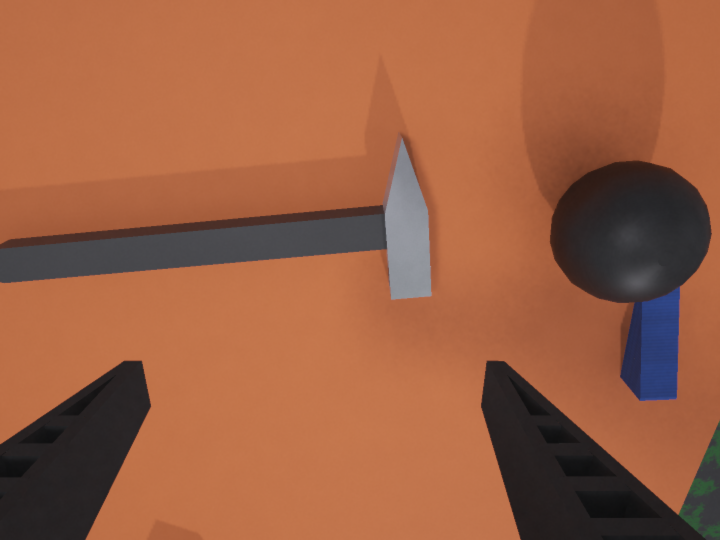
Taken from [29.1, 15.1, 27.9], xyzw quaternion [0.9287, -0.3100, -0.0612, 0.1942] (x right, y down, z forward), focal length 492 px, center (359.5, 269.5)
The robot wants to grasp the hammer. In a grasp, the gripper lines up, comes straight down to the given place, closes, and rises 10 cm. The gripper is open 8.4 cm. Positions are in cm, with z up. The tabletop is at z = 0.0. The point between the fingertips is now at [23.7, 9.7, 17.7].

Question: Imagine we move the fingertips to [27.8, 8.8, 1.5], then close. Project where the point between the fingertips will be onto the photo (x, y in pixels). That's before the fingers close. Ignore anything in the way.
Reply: [408, 173]

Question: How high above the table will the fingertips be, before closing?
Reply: 1.5 cm

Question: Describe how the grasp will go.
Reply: It's held firmly, and lifts cleanly.
